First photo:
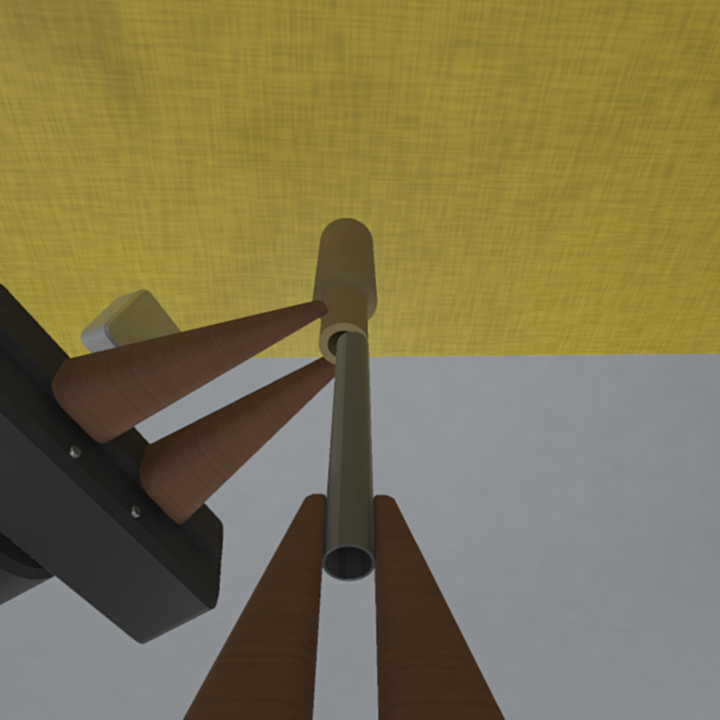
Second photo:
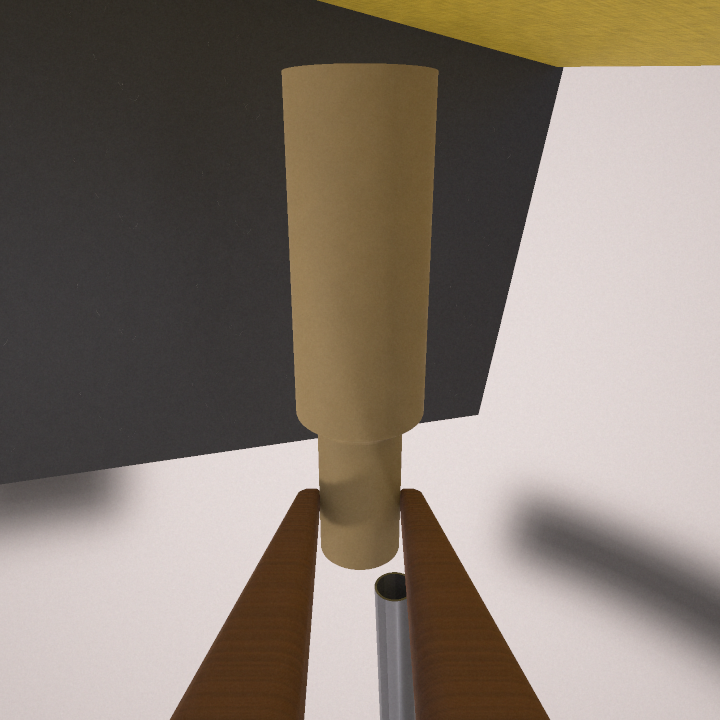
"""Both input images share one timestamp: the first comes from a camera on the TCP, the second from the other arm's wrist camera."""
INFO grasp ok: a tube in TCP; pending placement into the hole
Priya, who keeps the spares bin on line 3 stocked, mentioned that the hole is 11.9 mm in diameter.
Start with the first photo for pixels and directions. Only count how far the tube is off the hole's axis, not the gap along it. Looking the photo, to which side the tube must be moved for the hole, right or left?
Left

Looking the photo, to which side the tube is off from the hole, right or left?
Right

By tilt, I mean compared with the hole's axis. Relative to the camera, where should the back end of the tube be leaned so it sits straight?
Away from the camera

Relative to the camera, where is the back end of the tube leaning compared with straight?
Toward the camera

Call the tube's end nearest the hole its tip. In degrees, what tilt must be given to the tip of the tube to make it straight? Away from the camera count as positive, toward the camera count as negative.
-2°

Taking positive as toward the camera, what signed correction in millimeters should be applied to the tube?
-12 mm
